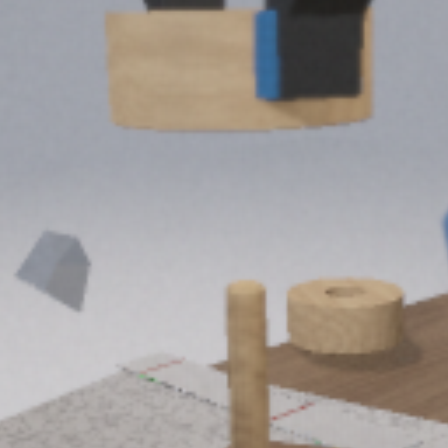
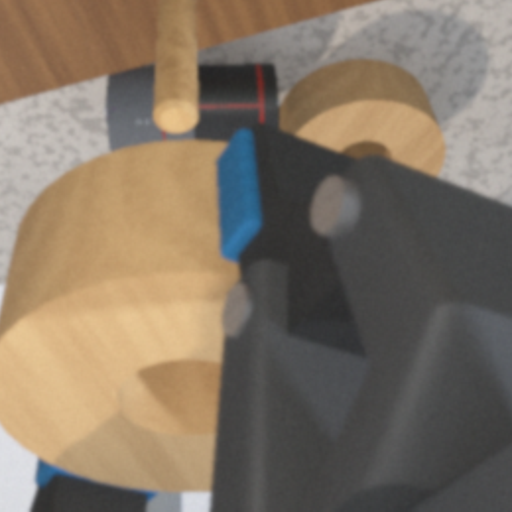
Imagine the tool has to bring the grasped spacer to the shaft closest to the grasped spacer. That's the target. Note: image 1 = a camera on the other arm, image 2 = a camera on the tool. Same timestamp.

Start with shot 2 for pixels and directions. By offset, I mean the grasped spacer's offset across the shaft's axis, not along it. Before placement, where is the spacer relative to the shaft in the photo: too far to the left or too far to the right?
It's too far to the right.
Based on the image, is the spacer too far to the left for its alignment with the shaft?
No
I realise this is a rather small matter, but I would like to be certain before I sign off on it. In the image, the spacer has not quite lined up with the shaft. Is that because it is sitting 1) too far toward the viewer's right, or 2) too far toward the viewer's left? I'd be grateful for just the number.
1
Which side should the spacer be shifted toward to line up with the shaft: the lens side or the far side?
the far side
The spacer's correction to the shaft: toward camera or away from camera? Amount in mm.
Away from camera, 2.4 mm.
